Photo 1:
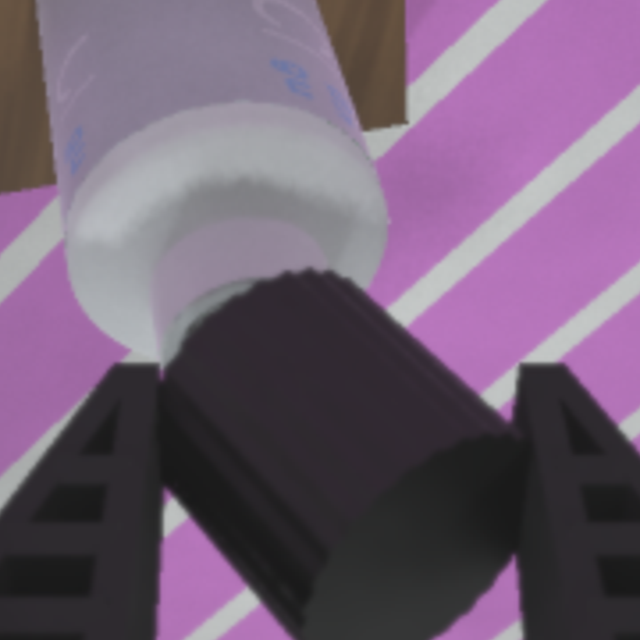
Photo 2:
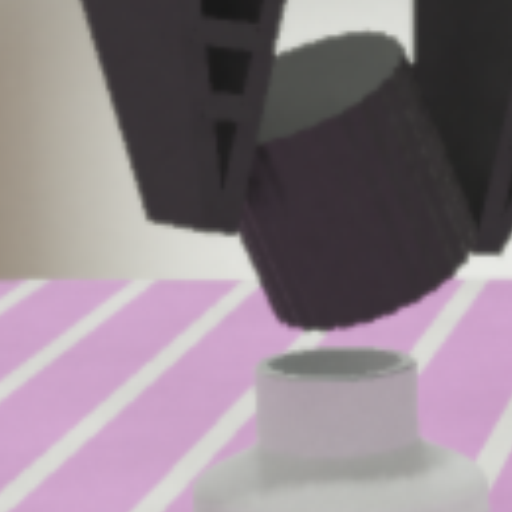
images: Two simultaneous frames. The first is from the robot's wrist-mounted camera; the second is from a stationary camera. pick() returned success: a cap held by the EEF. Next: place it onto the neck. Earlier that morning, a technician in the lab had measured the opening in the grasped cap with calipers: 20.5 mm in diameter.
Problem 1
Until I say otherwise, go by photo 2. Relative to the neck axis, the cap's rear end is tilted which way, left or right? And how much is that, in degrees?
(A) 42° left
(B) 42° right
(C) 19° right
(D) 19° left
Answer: D
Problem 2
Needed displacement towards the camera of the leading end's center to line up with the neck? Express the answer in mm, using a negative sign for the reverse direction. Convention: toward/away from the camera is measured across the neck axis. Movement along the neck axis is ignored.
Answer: -5.9
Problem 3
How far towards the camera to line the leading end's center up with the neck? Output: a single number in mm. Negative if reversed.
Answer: -5.9
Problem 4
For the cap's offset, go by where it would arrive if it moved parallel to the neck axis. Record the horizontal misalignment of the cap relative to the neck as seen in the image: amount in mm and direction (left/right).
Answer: 5.0 mm right
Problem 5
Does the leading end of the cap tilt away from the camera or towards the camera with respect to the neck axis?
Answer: away
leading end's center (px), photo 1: [261, 383]
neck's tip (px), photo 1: [253, 348]
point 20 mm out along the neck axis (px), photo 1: [290, 506]
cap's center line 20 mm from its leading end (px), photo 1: [396, 524]
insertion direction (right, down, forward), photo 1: [-0.19, -0.64, 0.75]
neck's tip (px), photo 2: [335, 361]
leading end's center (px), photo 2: [375, 270]
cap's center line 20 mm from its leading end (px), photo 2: [310, 120]
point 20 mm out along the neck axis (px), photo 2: [328, 192]
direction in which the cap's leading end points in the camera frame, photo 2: [0.37, 0.82, 0.44]
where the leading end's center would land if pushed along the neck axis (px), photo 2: [378, 370]
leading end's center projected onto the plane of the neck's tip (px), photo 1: [240, 295]
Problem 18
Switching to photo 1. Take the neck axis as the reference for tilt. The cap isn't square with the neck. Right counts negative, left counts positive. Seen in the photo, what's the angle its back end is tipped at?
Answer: -25°
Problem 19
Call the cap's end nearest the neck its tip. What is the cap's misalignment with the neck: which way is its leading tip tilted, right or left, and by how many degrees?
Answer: Left, 25 degrees
